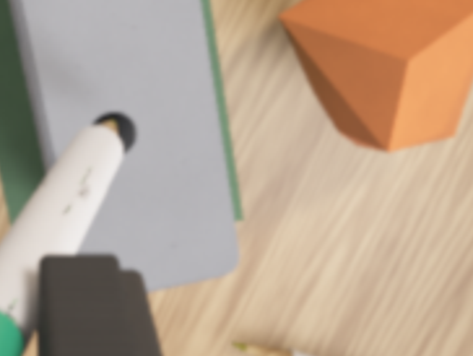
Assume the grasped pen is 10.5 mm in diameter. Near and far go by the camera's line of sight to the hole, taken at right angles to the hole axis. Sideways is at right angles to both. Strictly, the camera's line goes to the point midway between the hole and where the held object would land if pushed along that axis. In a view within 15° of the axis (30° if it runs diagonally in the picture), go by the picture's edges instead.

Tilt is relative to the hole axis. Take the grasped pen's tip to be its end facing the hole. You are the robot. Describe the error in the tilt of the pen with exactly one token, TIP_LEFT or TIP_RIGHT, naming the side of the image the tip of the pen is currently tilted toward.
TIP_RIGHT
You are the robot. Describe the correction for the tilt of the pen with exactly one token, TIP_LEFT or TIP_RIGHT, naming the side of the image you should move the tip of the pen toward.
TIP_LEFT
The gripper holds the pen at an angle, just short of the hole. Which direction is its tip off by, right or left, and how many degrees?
Right, 13 degrees
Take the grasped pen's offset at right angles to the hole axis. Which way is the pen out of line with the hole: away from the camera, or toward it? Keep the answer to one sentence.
It is out of line toward the camera.
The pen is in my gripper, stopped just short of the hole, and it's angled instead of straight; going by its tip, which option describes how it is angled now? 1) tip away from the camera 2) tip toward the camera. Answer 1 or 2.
1
